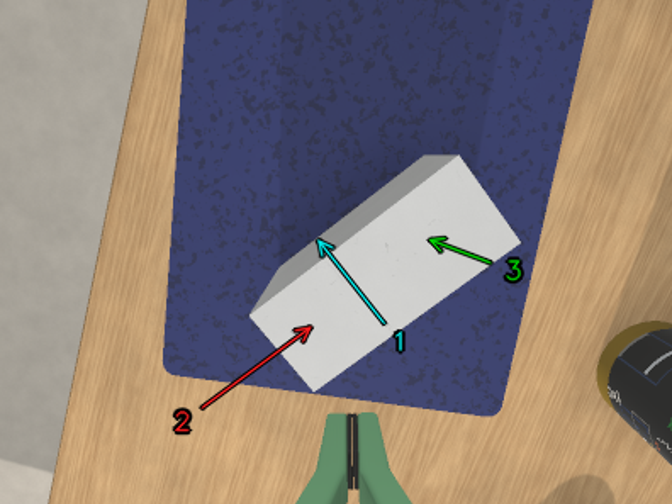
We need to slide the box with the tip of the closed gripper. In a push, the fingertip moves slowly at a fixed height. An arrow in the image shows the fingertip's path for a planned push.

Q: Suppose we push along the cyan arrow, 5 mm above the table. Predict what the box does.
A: It slides, and turns clockwise by about 45° (seen from above).

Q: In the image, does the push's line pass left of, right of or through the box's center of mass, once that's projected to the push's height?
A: Left of it

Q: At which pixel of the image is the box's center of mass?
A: (376, 257)

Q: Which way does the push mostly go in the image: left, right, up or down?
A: up

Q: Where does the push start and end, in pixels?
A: From (384, 323) to (319, 241)
